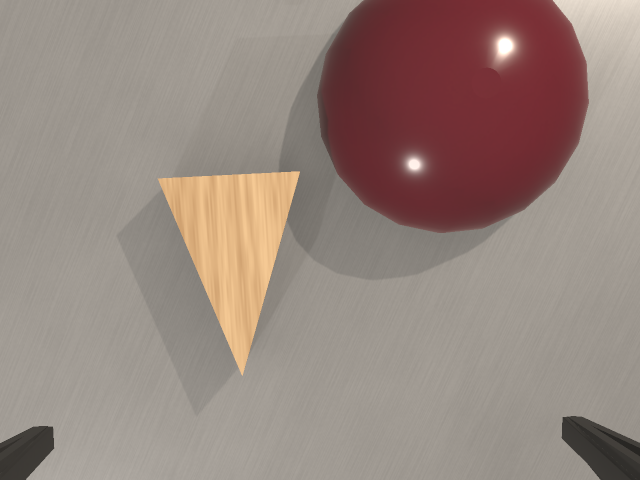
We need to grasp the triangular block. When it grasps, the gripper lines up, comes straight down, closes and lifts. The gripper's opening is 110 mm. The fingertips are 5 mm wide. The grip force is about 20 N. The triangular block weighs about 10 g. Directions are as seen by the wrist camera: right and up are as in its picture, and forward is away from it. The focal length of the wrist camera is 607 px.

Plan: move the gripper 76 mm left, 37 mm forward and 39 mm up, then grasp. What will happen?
A finger hits the triangular block on the way in.
